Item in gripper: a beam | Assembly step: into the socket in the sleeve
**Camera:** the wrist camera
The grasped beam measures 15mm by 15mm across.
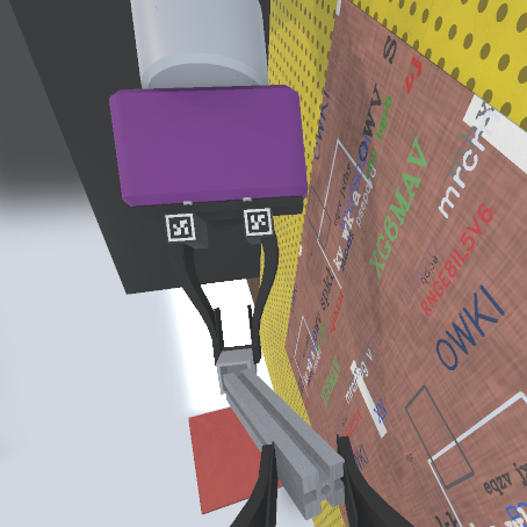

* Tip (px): x=238, y=384
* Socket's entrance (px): x=235, y=377
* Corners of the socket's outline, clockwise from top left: x=219, y=366, x=247, y=363, x=250, y=388, x=223, y=391
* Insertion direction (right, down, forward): [-0.13, -0.25, 0.96]
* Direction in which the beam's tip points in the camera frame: [-0.50, -0.17, 0.85]
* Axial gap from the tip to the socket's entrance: 12 mm
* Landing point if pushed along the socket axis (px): x=241, y=375
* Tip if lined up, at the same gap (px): x=232, y=387

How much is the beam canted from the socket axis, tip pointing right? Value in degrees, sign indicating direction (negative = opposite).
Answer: -20

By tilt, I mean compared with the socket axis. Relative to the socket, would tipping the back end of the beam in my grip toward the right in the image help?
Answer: No

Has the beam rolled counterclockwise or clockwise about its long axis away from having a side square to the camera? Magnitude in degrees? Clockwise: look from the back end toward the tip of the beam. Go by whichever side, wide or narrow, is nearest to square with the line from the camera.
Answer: Clockwise, 28 degrees

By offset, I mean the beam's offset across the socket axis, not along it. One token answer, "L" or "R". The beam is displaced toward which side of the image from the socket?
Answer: R

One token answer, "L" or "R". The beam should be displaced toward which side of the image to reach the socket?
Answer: L

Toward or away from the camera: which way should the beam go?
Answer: Away from the camera

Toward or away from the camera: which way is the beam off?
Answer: Toward the camera

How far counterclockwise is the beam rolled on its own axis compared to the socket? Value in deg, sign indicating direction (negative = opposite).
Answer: -1

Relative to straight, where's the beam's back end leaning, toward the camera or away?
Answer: It's leaning toward the camera.

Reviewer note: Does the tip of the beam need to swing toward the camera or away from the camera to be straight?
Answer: The tip needs to swing 10° toward the camera.

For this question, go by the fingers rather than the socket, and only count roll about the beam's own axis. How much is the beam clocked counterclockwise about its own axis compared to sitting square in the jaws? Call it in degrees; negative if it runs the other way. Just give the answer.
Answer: 0
